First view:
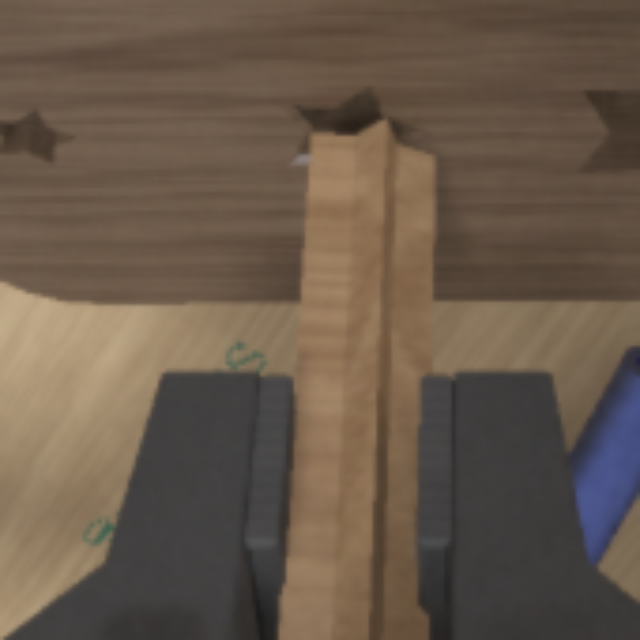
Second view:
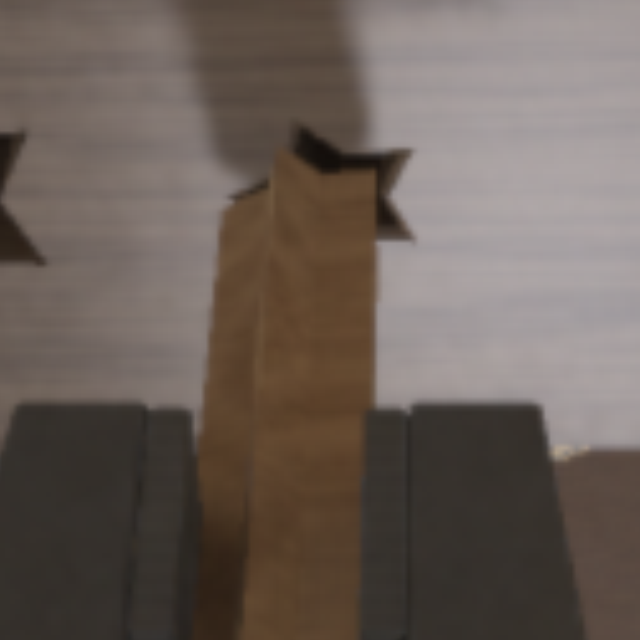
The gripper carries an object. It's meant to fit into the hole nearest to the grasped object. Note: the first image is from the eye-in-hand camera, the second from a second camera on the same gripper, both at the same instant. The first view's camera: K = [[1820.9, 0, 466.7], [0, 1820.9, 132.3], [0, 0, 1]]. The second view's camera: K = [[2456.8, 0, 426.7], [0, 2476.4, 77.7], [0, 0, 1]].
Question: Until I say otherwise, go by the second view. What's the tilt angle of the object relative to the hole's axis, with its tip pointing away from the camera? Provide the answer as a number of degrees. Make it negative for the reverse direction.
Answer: 0
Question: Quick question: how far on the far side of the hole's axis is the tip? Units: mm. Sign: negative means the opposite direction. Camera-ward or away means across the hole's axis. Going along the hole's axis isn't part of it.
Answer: -1
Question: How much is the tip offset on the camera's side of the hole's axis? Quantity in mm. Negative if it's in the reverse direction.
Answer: +1
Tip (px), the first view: (368, 156)
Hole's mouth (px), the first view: (351, 134)
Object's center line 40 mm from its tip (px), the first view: (349, 602)
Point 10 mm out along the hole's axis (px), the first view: (347, 231)
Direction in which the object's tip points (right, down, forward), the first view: [0.00, -0.79, 0.61]
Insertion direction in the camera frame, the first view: [0.00, -0.79, 0.61]
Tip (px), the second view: (307, 209)
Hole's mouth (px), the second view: (331, 196)
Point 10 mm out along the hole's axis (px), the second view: (326, 300)
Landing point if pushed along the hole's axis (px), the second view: (308, 189)
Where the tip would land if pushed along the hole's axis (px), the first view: (369, 138)
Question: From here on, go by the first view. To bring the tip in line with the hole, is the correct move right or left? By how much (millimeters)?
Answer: Left, 2 mm
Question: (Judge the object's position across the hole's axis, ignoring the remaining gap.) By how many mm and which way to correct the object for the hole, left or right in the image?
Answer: 2 mm left
